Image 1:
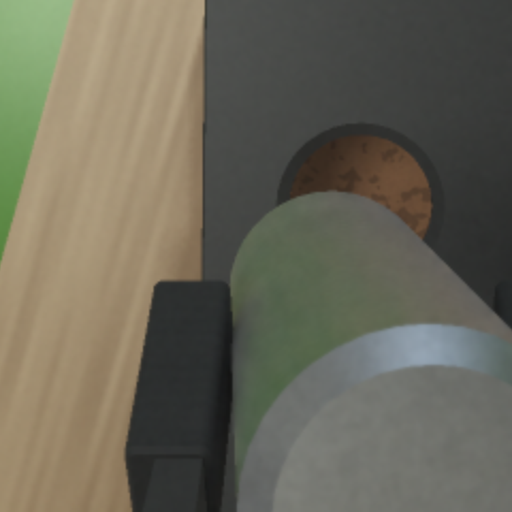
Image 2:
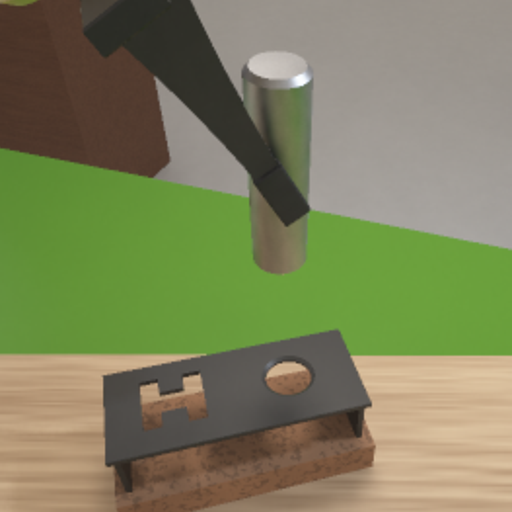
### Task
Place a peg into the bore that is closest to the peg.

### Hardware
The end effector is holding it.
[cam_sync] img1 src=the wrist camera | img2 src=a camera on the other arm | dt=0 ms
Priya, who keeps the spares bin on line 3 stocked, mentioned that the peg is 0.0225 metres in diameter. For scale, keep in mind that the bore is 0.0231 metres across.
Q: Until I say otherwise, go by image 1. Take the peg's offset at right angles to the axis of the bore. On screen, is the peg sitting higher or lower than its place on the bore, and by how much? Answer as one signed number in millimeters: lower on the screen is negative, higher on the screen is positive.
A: -1 mm

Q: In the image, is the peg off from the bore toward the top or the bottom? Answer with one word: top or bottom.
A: bottom

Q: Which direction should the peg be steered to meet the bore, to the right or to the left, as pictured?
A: It should be steered to the right.

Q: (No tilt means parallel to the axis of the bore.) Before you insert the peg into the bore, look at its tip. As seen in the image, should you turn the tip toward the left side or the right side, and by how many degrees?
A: The right side, 5 degrees
